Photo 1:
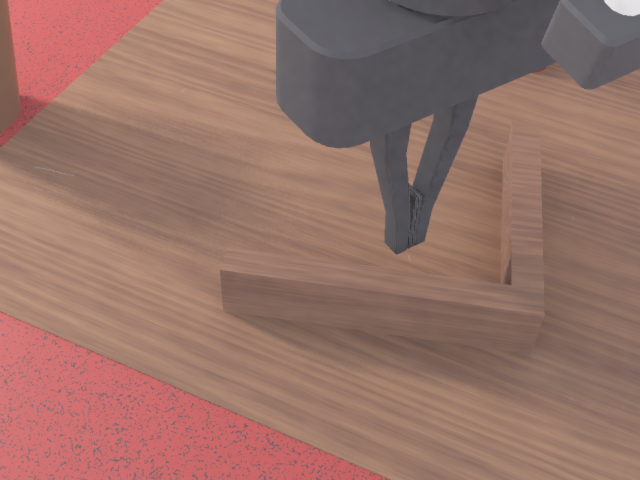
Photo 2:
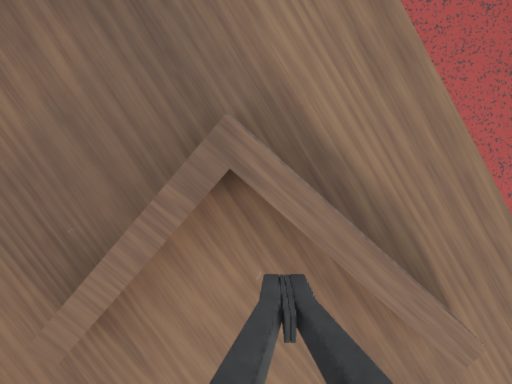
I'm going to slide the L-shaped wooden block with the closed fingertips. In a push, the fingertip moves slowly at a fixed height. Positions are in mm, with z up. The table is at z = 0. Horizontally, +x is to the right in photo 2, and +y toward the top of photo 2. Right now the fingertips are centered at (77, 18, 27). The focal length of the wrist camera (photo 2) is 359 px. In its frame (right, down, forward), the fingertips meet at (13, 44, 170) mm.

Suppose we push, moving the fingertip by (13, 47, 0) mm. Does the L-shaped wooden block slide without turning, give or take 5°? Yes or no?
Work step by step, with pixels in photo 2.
The push goes from (284, 285) to (313, 187).
In photo 2, it goes mostly up.
The center of mass is at (249, 244). Projected to the push's height, it's at (248, 252).
The push's line passes right of the center of mass.
Pushing up, right of the center of mass, turns it counterclockwise.
Answer: No

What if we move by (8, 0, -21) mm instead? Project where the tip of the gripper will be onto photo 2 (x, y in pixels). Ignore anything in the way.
(296, 268)

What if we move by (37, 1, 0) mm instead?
(362, 284)

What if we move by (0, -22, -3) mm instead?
(283, 324)

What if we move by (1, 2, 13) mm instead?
(287, 294)

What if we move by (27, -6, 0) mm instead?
(340, 297)

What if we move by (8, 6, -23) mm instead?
(297, 255)
